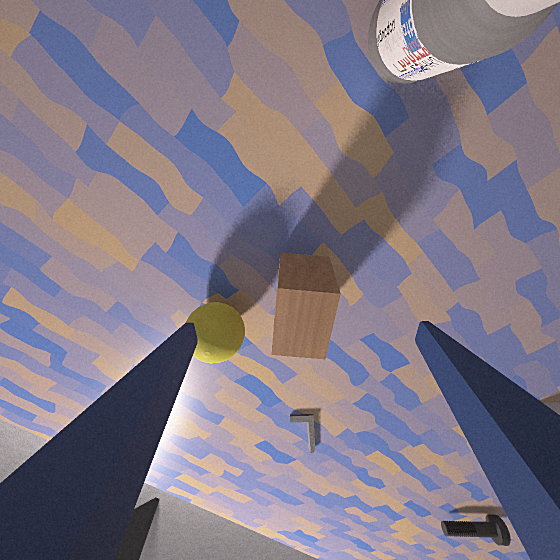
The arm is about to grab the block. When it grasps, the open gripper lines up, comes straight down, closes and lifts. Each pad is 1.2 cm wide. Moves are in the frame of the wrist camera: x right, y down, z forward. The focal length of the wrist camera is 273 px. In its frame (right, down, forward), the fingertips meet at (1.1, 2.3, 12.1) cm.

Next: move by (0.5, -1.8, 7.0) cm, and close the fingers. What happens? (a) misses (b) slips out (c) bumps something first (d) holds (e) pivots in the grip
d

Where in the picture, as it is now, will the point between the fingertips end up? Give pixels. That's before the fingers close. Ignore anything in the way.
(303, 286)

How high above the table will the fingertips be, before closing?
0.9 cm

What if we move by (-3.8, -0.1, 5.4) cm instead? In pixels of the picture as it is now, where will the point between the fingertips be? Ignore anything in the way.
(237, 314)

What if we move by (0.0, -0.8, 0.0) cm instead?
(304, 313)

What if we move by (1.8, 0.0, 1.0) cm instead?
(339, 327)

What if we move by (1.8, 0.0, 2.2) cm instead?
(336, 323)

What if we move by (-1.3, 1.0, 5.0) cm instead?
(276, 332)

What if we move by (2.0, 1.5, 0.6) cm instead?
(345, 359)

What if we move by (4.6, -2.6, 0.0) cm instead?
(409, 271)
